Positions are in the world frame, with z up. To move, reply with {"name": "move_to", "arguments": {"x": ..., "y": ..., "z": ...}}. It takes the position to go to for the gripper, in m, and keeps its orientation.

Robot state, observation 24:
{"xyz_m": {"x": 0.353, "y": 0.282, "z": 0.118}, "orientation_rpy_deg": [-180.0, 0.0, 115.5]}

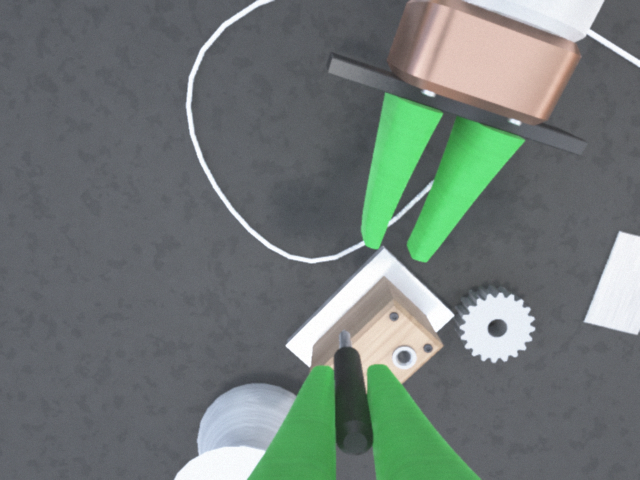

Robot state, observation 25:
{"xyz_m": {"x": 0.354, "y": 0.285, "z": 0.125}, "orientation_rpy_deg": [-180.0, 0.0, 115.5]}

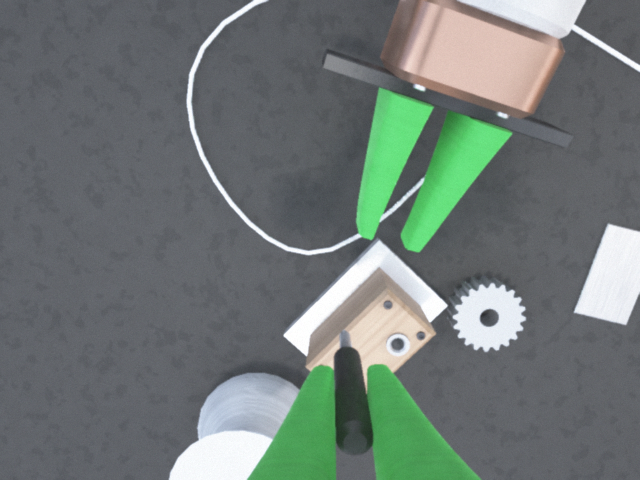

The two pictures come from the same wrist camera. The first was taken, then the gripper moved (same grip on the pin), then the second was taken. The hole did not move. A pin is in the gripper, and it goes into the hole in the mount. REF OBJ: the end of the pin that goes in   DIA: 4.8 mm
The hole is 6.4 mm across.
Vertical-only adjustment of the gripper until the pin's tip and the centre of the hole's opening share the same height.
{"name": "move_to", "arguments": {"x": 0.354, "y": 0.285, "z": 0.105}}

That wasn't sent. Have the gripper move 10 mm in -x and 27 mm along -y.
{"name": "move_to", "arguments": {"x": 0.344, "y": 0.258, "z": 0.125}}
